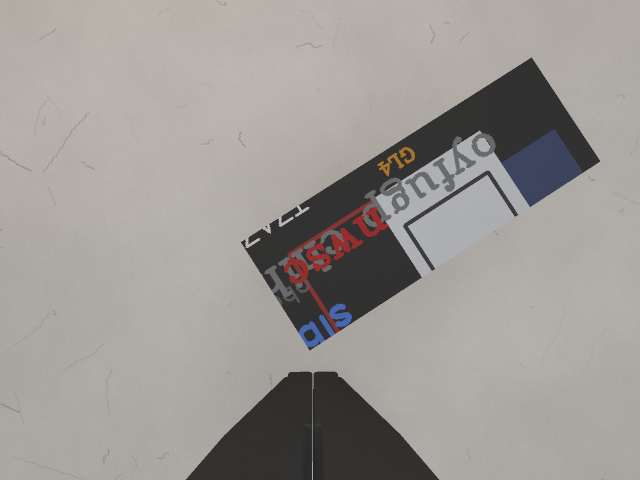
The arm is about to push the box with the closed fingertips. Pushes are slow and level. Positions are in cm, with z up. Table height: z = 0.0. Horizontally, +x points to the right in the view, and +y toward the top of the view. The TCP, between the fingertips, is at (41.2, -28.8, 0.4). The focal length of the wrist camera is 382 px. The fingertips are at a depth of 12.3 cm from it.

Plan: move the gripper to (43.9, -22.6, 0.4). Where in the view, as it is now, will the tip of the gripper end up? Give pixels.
(395, 203)

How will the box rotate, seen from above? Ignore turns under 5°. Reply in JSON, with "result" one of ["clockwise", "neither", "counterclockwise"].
{"result": "clockwise"}

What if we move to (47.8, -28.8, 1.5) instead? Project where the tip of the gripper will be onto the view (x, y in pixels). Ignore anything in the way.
(536, 410)

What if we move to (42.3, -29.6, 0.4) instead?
(346, 423)
